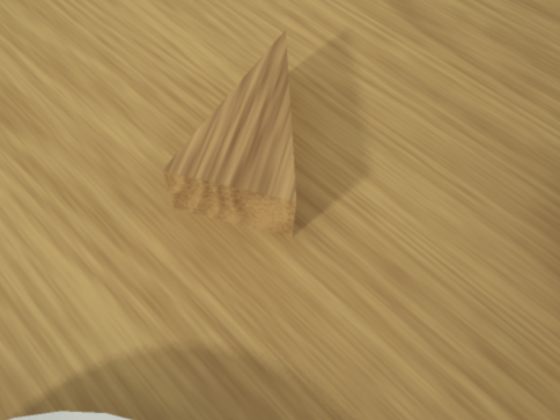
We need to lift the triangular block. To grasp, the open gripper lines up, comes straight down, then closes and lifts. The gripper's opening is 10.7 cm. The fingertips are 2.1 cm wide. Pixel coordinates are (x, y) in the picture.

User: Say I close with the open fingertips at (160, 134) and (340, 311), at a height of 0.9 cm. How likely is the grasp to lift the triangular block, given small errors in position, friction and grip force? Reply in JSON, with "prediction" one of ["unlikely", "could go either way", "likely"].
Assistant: {"prediction": "could go either way"}
